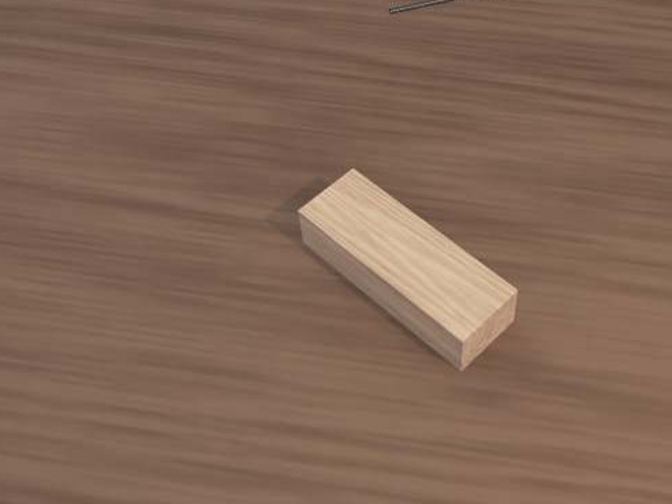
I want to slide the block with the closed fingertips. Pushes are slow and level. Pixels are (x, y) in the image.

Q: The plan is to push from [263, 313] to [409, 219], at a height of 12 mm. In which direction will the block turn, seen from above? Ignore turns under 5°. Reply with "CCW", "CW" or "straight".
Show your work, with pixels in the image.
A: In the image, it goes mostly right.
The center of mass is at [404, 265].
The push's line passes above the center of mass.
Pushing right, above the center of mass, turns it clockwise.
Answer: CW
